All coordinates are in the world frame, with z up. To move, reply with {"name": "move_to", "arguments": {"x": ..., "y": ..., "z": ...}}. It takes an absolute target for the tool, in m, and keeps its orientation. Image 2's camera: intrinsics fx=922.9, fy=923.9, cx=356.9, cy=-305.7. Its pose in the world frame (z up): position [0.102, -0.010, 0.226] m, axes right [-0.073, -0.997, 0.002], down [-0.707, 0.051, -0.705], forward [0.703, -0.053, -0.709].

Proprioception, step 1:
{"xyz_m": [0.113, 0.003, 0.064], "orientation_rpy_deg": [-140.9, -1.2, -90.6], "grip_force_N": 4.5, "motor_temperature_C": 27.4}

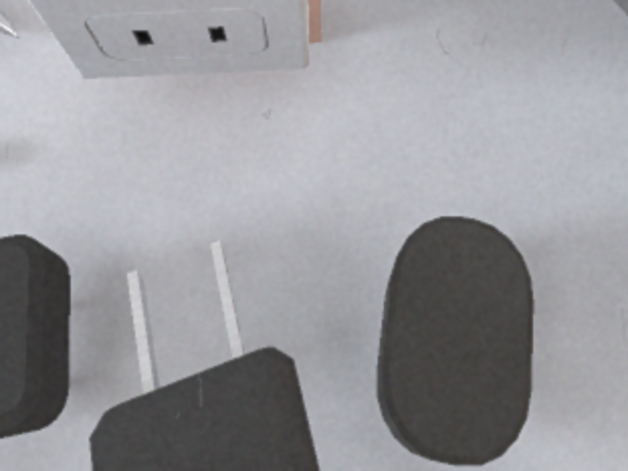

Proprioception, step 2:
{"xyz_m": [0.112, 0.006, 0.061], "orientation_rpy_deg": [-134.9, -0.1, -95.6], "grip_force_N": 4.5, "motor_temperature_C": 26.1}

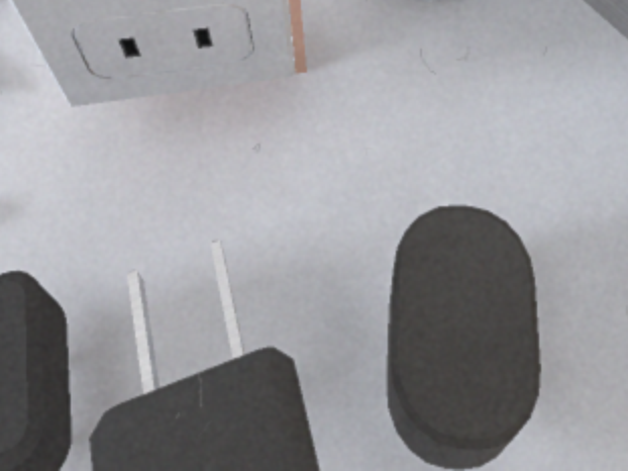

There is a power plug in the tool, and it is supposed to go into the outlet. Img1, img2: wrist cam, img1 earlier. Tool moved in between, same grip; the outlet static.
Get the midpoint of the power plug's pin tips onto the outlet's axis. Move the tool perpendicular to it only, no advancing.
{"name": "move_to", "arguments": {"x": 0.112, "y": 0.007, "z": 0.066}}
